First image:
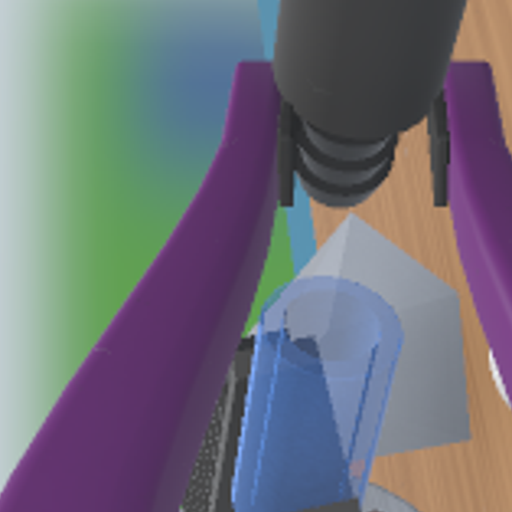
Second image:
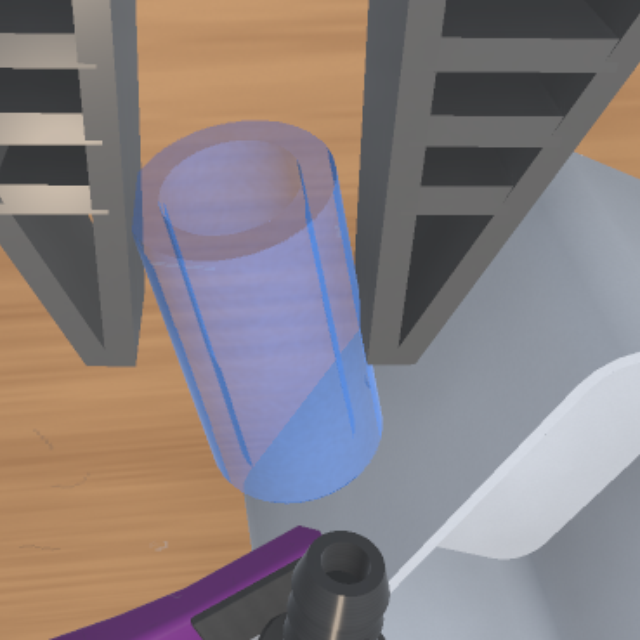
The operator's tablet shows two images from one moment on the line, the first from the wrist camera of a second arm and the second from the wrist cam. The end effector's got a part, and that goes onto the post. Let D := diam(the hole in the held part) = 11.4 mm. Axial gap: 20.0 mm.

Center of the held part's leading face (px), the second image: (296, 430)
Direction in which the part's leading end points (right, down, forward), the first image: [0.16, -0.79, -0.59]
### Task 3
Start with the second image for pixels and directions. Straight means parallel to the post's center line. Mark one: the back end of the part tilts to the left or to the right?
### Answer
left
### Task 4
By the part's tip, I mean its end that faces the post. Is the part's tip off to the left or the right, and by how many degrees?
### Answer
The right, 14.3°
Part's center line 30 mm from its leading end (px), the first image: (298, 491)
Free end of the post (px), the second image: (345, 562)
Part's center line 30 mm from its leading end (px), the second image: (233, 198)
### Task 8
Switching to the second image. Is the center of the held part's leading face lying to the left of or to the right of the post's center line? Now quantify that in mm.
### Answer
Left, 7 mm
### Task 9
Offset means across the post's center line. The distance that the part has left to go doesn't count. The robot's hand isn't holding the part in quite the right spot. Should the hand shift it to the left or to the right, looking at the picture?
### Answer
It should shift it to the right.
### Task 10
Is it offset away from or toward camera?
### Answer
Toward
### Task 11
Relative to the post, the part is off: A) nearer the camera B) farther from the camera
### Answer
A
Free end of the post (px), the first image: (337, 174)
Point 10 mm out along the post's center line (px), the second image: (358, 500)
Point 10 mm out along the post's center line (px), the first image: (327, 223)
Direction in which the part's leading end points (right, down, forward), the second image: [0.18, 0.74, 0.65]
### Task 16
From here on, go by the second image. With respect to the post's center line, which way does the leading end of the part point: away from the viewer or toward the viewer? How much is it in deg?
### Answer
Away, 9.8°
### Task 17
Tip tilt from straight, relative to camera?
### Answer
9.8° away from the camera.
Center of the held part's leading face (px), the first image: (332, 324)
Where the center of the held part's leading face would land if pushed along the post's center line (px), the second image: (276, 561)
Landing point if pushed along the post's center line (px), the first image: (352, 234)
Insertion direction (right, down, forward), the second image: [-0.10, 0.82, 0.57]
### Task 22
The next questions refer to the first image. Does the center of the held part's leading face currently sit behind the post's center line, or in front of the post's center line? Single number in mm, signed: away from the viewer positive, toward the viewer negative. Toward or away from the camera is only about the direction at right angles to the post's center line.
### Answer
-7
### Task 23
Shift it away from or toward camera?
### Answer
Away
